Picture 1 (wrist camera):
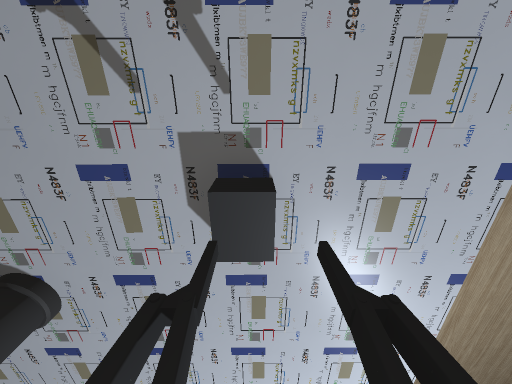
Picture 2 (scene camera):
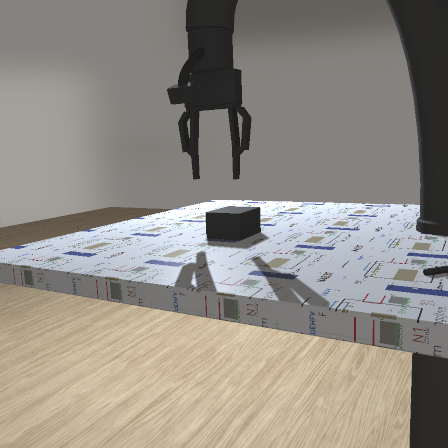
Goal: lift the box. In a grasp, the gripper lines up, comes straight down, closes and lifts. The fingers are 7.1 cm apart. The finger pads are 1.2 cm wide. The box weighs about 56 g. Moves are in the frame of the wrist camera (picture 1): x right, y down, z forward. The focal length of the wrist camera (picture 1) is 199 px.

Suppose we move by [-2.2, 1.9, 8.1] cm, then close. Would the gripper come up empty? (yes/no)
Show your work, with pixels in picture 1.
Open fingertips: [212, 244] and [275, 244]
Their height above the table: 2.8 cm
Way in: clear.
The fingers overlap it by 1.6 cm from their tips.
Width at the pads: 6.2 cm
Once gripped, the pads press on it head-on.
Weight: about 56 g
Center of mass: [244, 218], 2.9 cm horizontally from the middle of where it's gripped
The pads can hold that.
Answer: no
